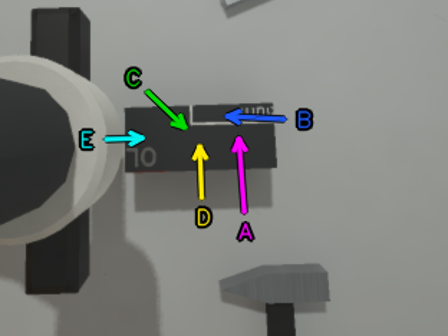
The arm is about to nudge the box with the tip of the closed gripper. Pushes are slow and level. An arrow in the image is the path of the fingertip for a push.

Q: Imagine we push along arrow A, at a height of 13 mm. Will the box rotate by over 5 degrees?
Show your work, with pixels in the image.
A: The push goes from (244, 211) to (238, 138).
In the image, it goes mostly up.
The center of mass is at (198, 137).
The push's line passes right of the center of mass.
Pushing up, right of the center of mass, turns it counterclockwise.
Answer: Yes.
